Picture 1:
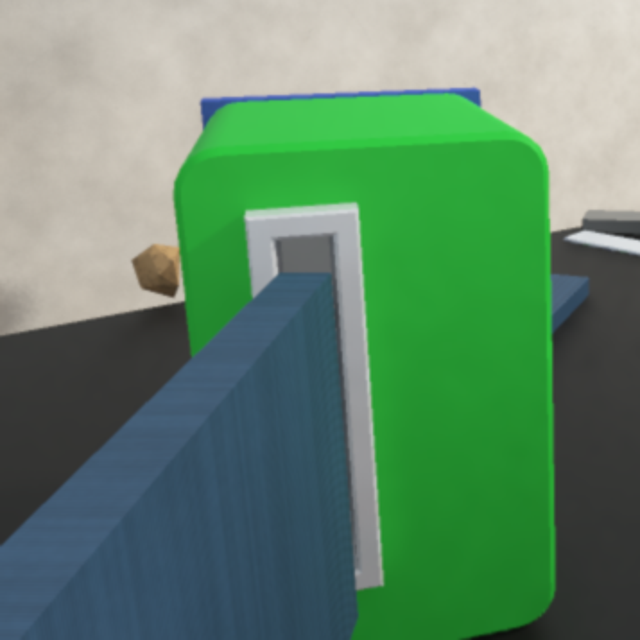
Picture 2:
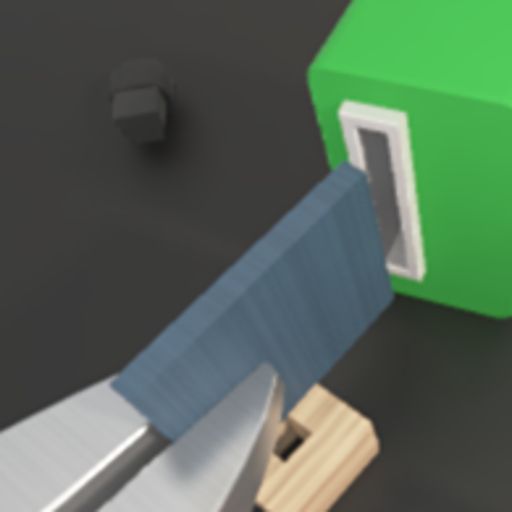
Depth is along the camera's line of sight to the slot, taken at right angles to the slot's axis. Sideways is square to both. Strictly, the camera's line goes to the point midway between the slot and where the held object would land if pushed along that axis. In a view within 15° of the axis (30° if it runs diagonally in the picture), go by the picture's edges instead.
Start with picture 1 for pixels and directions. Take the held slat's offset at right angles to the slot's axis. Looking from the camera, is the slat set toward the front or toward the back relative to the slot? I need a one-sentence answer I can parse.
It is set toward the back.

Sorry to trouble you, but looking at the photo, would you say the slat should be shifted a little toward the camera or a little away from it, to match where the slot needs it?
toward

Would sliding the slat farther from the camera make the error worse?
Yes

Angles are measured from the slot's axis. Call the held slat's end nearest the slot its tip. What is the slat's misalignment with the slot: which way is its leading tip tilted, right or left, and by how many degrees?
Right, 18 degrees

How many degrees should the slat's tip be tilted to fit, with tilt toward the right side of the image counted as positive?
-18°
